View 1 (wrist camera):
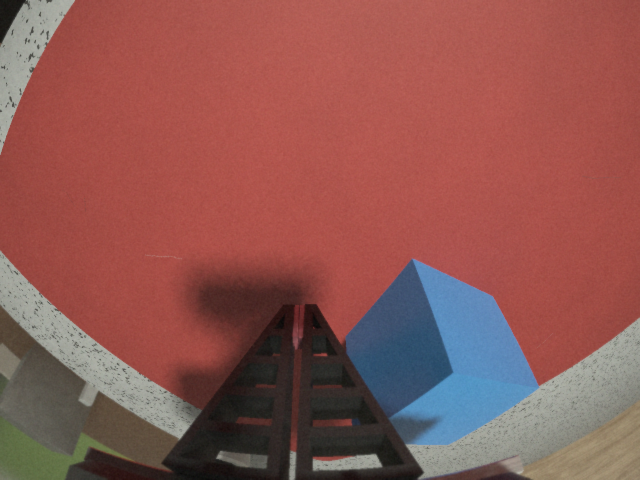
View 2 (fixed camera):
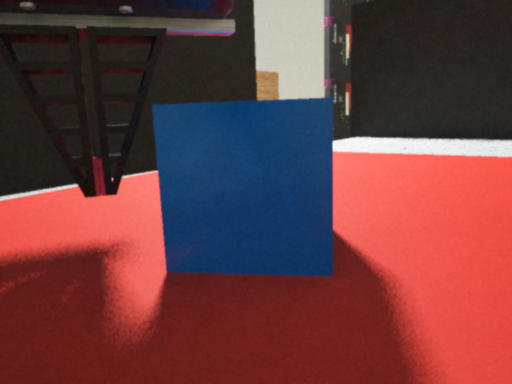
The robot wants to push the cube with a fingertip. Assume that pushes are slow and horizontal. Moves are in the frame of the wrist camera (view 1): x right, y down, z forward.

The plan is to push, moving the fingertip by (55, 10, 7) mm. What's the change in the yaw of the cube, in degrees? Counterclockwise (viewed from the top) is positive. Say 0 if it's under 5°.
-32

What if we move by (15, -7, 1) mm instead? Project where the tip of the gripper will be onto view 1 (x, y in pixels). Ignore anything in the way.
(338, 293)

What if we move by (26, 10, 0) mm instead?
(364, 334)

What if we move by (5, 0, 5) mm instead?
(312, 308)

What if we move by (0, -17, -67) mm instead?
(276, 306)

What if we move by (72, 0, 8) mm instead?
(460, 302)
